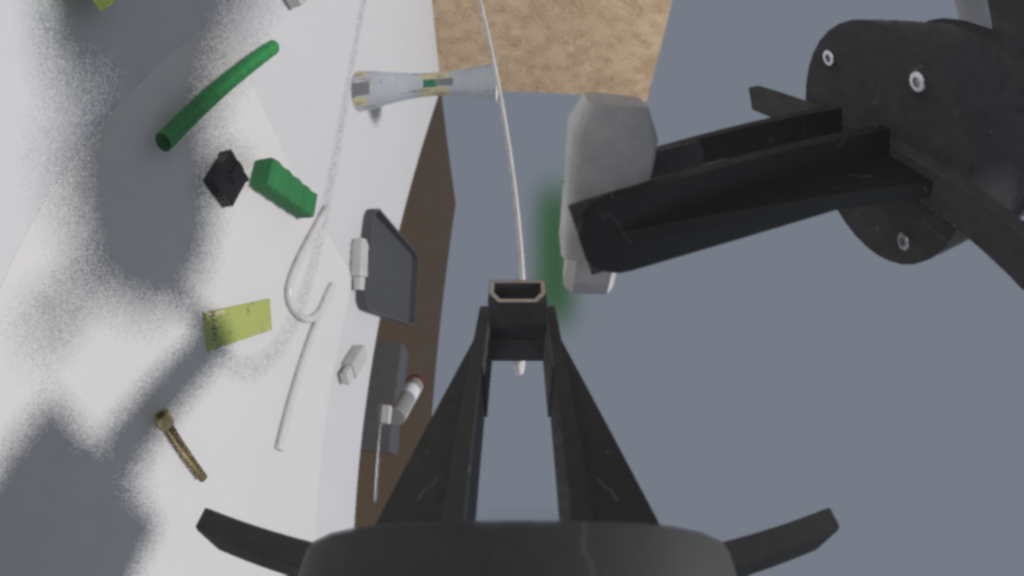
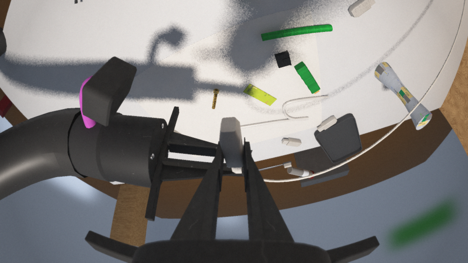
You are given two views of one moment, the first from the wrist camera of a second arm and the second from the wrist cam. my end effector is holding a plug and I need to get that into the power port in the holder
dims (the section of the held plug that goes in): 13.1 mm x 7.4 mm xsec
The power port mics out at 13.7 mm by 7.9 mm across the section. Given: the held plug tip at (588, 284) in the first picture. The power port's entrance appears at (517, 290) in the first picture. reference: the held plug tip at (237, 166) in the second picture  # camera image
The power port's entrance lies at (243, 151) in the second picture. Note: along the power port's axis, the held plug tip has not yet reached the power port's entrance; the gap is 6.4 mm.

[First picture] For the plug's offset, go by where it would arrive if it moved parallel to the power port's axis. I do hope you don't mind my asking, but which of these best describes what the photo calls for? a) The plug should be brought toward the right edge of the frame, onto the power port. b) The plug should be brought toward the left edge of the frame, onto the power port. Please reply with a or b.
b

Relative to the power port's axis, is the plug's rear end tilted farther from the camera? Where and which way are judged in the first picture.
no

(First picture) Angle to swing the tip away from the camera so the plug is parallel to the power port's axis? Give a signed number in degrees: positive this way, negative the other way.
-8

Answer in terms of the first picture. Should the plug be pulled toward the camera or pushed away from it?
pushed

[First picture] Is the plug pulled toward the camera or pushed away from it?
pulled

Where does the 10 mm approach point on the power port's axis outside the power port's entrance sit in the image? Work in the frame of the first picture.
(517, 260)

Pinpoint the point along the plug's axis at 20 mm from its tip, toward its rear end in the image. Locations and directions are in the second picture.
(234, 152)

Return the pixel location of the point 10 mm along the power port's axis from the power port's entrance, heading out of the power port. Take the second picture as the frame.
(243, 145)

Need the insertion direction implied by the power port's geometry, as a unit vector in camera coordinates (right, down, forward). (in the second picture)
[-0.03, 0.65, 0.76]

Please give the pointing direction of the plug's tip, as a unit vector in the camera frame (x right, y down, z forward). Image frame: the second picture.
[0.11, 0.64, 0.76]

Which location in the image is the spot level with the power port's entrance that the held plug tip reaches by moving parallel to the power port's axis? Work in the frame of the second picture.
(236, 170)

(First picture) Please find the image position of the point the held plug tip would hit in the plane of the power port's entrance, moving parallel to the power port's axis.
(585, 303)

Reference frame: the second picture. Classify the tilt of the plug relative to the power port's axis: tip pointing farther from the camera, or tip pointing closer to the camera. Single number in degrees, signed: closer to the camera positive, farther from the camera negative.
-1
